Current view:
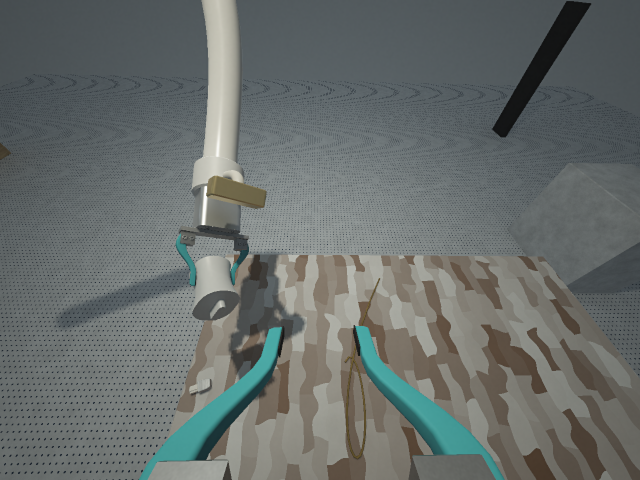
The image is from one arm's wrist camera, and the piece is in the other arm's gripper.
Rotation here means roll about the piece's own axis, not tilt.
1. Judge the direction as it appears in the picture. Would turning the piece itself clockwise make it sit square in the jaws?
no
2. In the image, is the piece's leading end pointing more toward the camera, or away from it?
toward
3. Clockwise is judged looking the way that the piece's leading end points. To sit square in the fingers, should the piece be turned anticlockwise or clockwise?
clockwise
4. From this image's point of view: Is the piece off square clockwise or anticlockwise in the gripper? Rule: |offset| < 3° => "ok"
clockwise
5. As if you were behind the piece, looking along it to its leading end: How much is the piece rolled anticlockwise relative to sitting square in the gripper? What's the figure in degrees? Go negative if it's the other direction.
11
